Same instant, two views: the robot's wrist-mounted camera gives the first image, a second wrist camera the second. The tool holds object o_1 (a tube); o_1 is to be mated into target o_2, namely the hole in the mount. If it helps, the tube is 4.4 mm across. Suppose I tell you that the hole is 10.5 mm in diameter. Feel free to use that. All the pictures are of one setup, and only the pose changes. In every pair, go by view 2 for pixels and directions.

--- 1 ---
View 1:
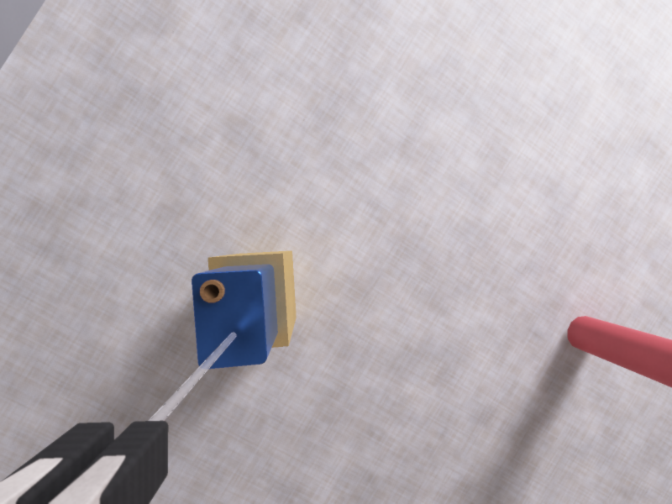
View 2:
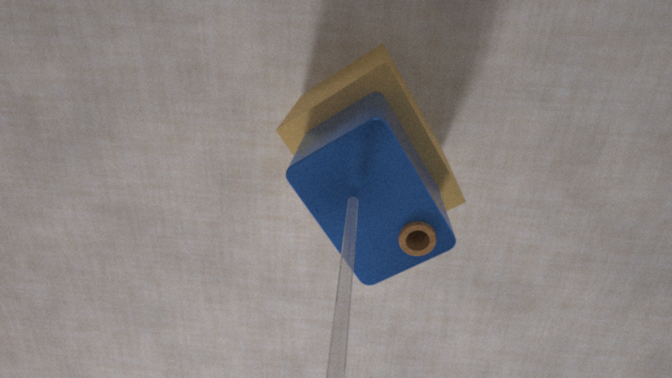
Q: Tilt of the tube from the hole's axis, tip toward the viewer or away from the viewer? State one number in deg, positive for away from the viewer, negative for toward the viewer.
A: 0
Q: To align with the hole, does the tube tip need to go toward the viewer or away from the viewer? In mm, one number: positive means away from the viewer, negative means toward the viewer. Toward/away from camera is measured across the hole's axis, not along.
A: 22
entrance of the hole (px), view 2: [417, 240]

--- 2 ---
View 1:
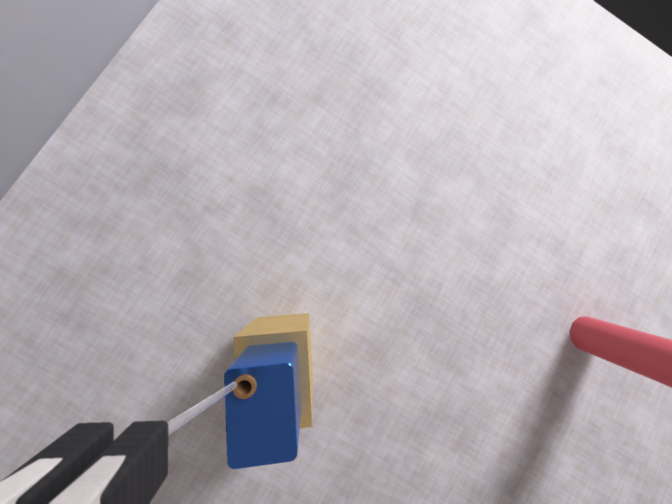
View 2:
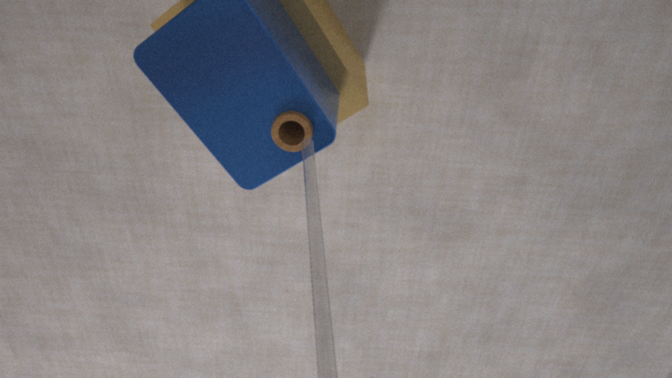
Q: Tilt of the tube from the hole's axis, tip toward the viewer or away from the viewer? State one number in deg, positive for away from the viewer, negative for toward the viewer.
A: -8
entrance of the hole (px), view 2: [291, 133]
